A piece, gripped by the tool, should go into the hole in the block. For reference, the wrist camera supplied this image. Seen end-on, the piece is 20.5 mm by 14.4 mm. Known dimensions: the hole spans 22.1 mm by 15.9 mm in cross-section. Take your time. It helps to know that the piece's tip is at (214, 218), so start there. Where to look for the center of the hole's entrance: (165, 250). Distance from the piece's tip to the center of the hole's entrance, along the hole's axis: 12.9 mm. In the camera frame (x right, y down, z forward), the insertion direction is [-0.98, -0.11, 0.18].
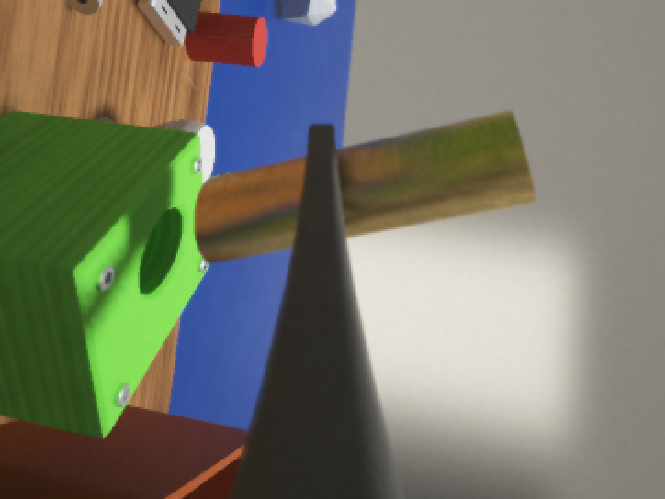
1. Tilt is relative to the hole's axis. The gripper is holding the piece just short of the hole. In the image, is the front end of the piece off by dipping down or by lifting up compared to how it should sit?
down
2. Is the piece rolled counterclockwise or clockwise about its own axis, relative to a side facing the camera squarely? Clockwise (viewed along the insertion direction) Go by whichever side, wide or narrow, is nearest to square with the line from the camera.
Counterclockwise
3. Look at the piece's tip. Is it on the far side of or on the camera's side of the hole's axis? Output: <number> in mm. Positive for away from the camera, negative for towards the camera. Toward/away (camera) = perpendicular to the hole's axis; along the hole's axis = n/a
-10.5
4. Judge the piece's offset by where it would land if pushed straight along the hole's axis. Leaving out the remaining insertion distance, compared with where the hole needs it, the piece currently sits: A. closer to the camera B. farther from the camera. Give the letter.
A
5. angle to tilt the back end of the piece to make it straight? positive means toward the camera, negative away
-8°
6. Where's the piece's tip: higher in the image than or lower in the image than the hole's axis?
Higher
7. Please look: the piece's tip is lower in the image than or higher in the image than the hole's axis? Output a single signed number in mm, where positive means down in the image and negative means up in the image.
-7.7
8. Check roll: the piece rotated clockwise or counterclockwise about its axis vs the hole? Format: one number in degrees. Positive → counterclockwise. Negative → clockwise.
+4
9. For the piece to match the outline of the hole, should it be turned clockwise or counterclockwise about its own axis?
Clockwise
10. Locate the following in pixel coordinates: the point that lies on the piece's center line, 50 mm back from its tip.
(471, 165)
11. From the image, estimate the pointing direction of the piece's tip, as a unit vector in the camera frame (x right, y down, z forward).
[-0.95, 0.23, 0.23]
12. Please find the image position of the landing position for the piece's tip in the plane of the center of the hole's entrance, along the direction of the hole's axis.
(152, 209)
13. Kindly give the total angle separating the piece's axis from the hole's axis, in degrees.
20 degrees
